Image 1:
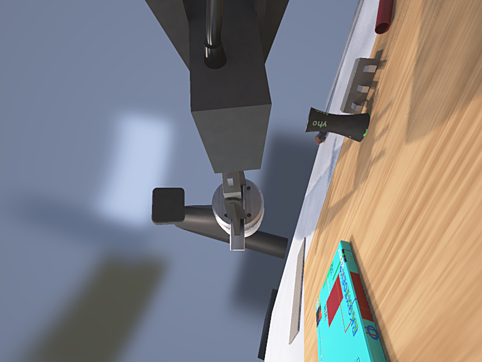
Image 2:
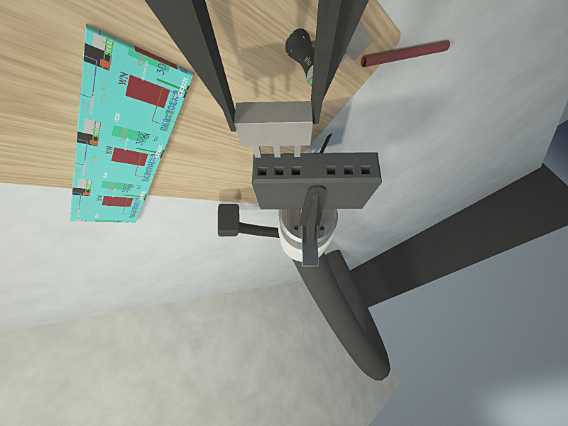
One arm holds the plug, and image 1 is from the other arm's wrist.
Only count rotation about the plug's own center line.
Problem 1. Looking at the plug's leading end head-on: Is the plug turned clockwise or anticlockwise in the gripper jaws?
Anticlockwise
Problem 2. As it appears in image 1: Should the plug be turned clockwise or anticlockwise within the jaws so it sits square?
Clockwise
